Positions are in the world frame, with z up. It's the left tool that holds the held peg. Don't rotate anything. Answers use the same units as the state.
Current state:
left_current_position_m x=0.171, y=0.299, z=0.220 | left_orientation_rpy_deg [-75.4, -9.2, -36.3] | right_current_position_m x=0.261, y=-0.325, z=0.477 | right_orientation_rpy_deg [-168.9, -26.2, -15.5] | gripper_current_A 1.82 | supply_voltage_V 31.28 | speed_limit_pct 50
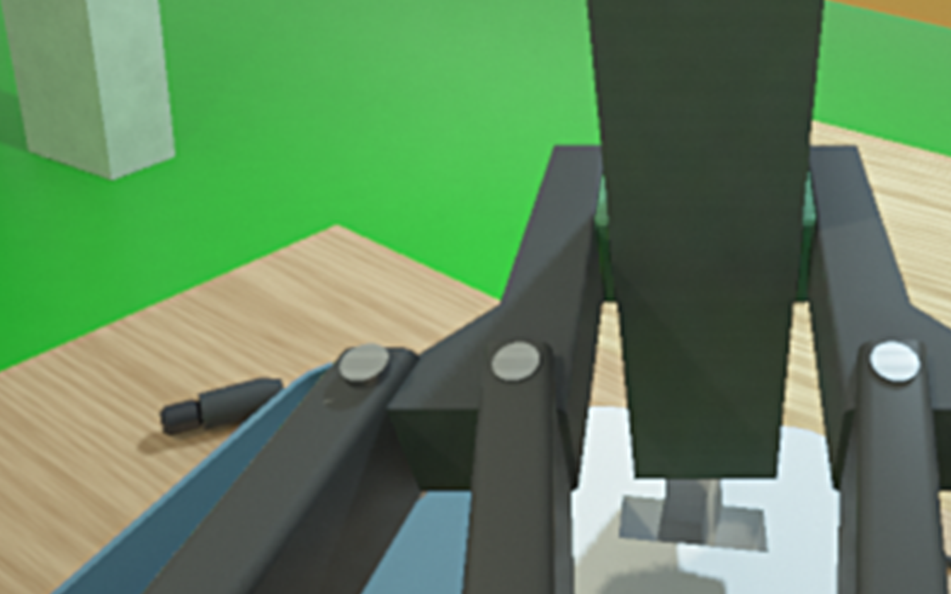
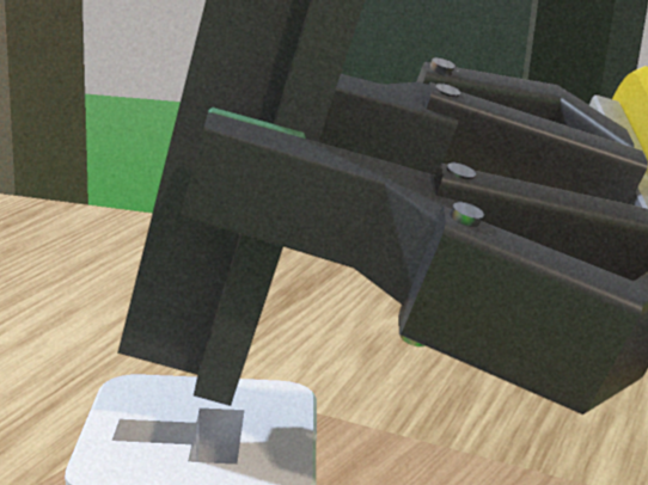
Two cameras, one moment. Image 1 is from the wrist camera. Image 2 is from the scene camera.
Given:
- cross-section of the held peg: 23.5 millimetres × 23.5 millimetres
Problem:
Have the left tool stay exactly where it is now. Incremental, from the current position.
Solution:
x=0.000, y=0.000, z=0.000
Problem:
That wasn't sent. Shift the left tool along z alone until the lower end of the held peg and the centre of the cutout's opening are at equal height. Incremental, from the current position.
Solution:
x=0.000, y=0.000, z=-0.016
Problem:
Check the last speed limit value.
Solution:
50%
